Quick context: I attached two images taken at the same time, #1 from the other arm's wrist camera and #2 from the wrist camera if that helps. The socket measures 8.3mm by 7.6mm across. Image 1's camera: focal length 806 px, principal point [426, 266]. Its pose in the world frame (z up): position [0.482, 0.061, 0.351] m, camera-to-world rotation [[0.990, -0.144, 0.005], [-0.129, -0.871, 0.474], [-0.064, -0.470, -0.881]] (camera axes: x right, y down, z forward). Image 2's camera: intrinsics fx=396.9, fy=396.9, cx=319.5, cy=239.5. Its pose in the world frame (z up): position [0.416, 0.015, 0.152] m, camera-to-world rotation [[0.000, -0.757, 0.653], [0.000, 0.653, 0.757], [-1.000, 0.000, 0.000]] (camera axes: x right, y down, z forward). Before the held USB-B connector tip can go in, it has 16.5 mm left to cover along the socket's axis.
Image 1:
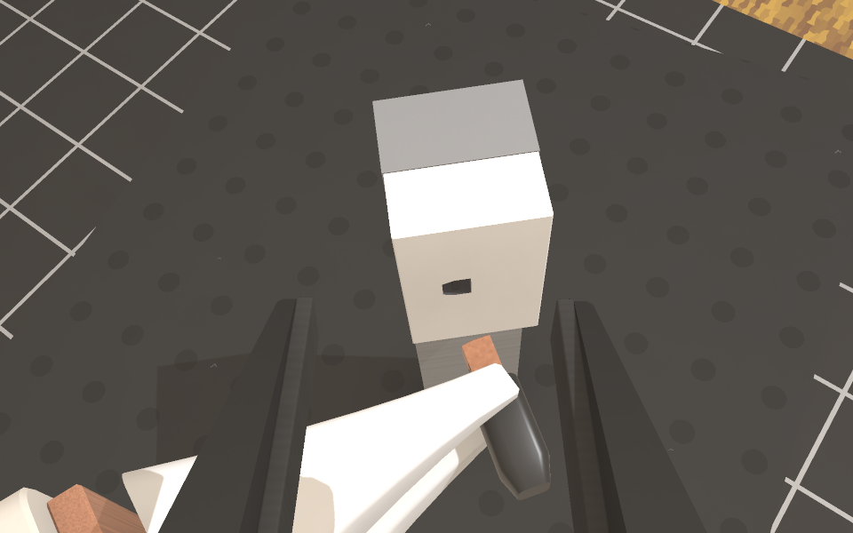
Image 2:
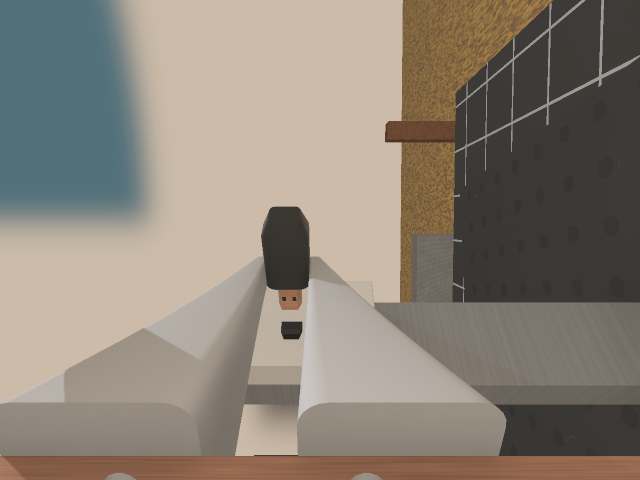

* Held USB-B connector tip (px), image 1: [475, 344]
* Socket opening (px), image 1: [456, 287]
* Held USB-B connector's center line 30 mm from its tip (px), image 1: [520, 456]
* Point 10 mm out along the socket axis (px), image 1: [462, 322]
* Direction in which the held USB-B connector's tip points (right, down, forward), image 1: [-0.32, -0.82, 0.47]
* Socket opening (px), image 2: [291, 330]
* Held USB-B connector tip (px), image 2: [290, 302]
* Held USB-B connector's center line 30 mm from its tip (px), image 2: [286, 236]
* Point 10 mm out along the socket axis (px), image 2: [290, 317]
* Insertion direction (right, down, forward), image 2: [0.00, 0.65, 0.76]
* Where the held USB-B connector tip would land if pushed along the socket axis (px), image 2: [293, 325]
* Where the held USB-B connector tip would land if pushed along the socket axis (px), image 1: [465, 287]
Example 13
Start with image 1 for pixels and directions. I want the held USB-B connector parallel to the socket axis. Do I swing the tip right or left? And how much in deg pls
Right, 11°
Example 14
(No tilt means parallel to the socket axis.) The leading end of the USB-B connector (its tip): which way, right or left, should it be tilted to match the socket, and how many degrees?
Right, 11°
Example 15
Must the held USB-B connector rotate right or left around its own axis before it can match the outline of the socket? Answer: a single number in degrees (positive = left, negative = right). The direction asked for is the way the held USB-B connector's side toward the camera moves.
0
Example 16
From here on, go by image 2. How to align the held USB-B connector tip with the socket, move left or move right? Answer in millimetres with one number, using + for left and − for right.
0.8
